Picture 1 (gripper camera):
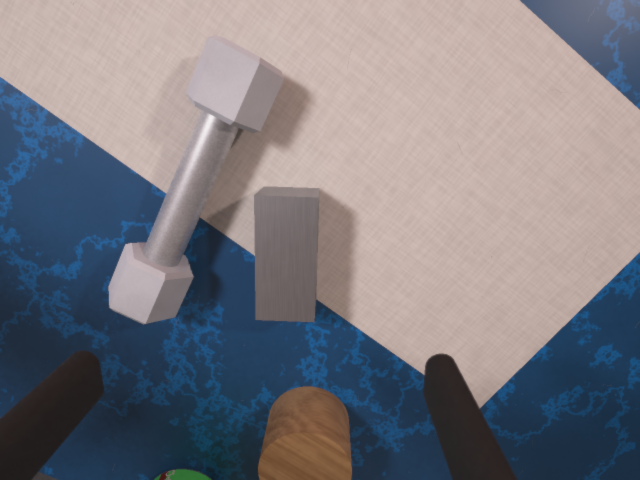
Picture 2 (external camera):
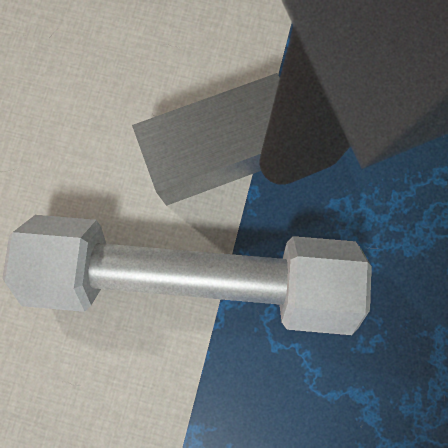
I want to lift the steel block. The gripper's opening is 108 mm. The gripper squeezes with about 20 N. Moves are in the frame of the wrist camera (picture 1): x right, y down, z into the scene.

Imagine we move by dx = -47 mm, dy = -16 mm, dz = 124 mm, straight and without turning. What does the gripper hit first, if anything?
The dumbbell
